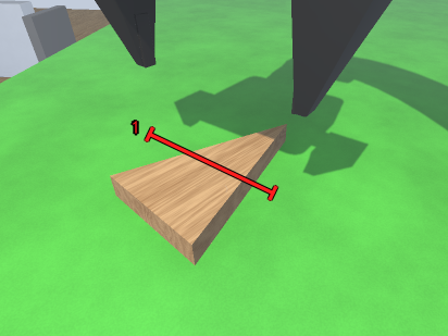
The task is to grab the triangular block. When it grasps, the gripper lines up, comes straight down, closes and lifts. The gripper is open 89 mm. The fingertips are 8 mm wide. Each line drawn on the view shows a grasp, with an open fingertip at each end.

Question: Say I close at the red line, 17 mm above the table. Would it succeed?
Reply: No
